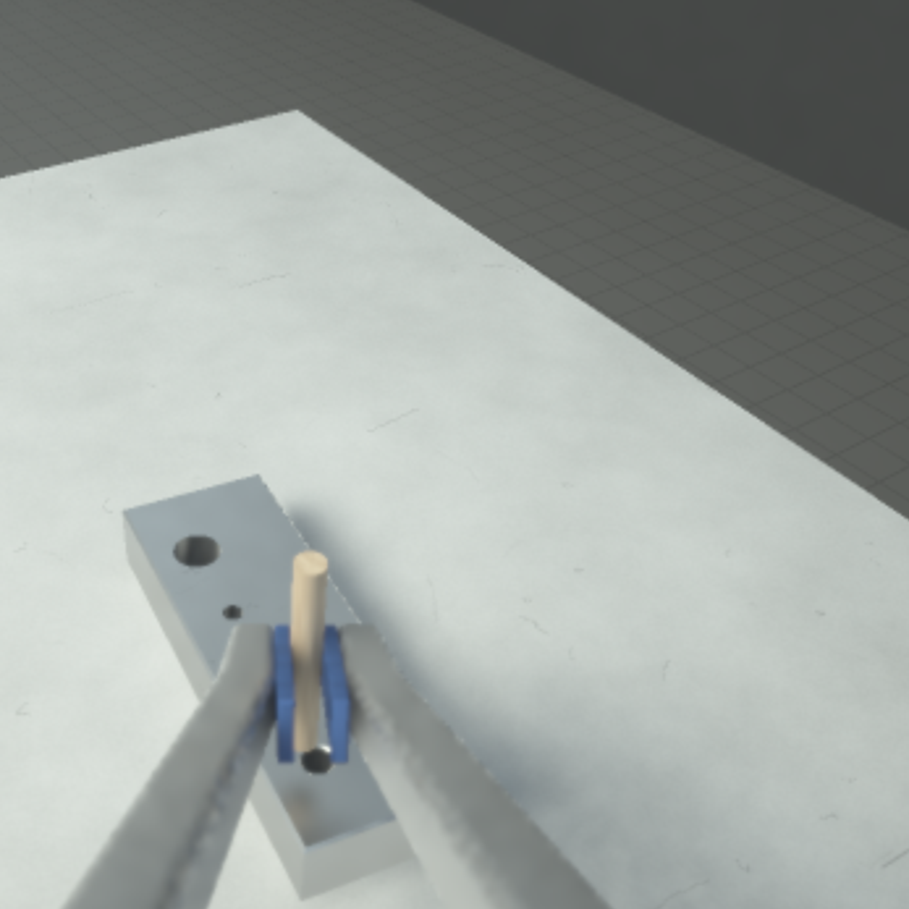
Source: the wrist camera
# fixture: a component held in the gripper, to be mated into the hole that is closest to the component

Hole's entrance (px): [317, 759]
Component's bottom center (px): [302, 740]
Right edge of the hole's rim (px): [334, 760]
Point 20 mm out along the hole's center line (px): [322, 686]
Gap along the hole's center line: 0.008 m
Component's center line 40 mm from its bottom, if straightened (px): [310, 573]
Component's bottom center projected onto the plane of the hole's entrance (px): [301, 769]
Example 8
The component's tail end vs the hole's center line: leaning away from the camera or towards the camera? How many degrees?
0°
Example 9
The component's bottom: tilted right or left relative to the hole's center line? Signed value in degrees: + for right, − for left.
0
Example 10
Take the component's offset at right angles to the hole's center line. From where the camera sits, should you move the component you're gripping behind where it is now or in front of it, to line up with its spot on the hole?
Behind
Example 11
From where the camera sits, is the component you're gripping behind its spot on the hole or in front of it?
In front
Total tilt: 0°
